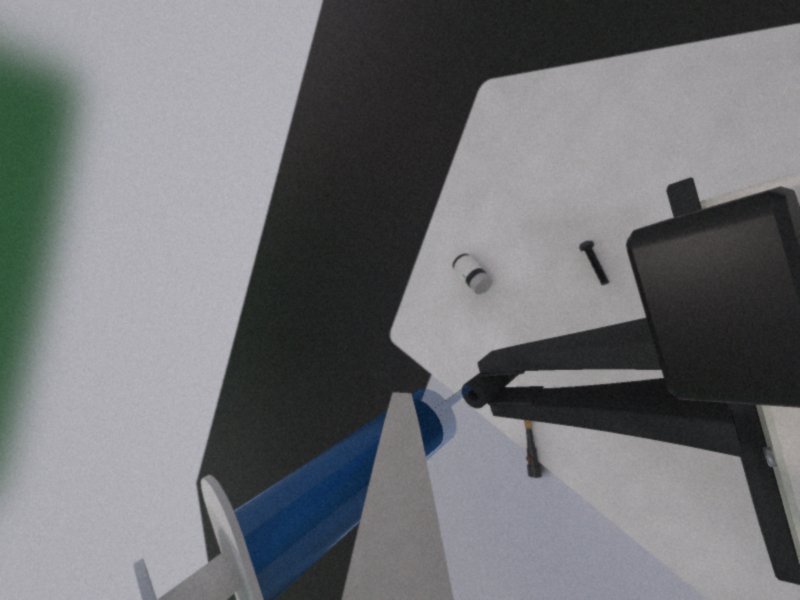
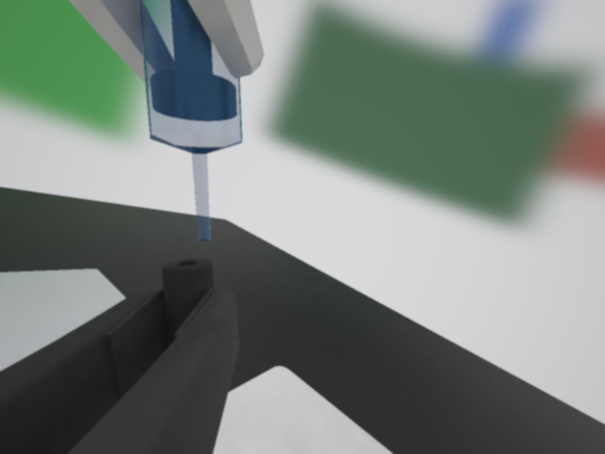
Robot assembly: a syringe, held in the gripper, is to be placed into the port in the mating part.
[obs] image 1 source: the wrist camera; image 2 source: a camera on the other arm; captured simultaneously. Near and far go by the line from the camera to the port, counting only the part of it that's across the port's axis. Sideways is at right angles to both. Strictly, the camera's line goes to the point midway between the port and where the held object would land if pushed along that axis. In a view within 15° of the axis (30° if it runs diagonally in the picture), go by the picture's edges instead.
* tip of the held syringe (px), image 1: (468, 388)
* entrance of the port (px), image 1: (472, 395)
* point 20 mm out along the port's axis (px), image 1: (447, 416)
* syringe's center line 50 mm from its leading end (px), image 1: (386, 451)
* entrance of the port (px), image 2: (187, 263)
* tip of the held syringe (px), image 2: (204, 240)
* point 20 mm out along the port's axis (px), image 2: (182, 189)
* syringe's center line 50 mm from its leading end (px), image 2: (191, 27)
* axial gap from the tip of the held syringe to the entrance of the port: 7 mm
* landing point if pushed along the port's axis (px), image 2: (206, 267)
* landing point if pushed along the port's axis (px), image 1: (476, 381)

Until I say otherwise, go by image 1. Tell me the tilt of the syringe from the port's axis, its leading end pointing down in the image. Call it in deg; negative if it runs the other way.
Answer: 0.0

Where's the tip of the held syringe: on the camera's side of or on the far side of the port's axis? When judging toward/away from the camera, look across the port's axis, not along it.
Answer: camera's side

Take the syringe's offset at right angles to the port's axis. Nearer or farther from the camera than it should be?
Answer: nearer

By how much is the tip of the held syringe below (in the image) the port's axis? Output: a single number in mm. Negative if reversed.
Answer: -4

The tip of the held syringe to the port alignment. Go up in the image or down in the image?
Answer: down
